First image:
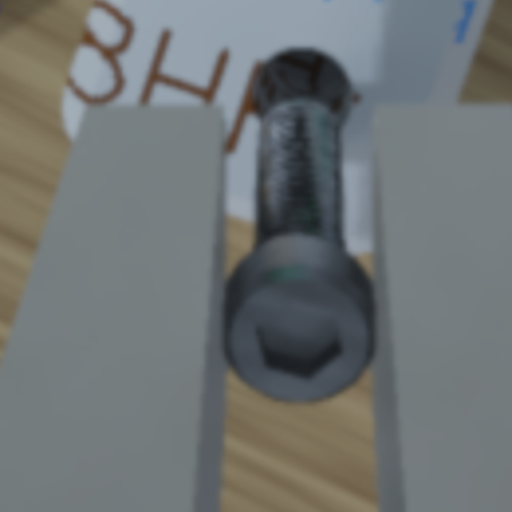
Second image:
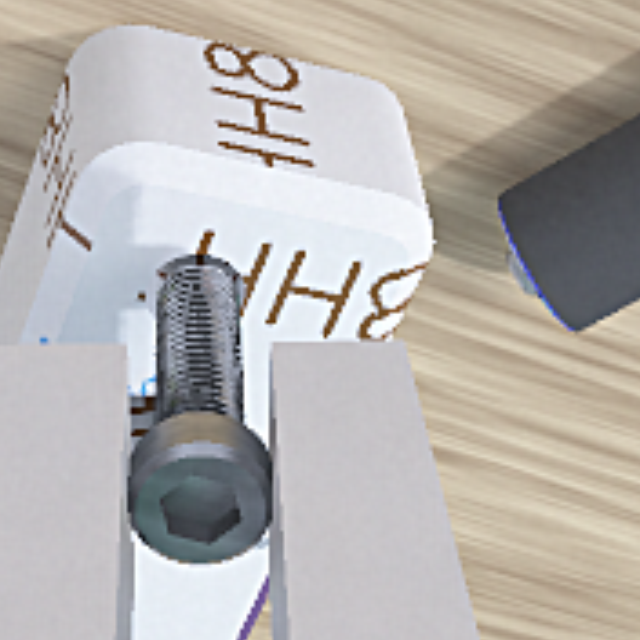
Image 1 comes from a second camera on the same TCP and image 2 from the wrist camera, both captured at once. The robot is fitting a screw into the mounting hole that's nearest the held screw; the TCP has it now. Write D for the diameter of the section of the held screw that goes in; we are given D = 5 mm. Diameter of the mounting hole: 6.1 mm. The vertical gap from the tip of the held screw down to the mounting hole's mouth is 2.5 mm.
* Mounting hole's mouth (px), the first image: (302, 96)
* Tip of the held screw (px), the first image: (299, 136)
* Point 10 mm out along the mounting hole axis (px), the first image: (289, 147)
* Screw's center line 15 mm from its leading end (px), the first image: (299, 267)
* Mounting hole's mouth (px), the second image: (195, 294)
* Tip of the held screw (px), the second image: (198, 298)
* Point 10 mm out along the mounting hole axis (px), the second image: (208, 403)
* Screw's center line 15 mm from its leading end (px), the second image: (199, 436)
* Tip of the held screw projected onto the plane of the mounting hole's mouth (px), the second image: (194, 272)
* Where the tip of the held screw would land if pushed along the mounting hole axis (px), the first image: (302, 123)
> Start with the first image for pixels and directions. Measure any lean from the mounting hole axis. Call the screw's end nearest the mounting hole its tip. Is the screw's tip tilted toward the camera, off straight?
Yes.
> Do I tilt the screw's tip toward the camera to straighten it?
No.
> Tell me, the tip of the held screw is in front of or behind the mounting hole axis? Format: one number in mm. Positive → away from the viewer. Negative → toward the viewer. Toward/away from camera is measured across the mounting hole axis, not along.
1.6
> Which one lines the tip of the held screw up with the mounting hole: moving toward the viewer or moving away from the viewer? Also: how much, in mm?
Toward, 1.6 mm
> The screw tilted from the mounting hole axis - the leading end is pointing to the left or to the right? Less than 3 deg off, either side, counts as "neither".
Left
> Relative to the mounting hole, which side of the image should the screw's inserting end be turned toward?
Right
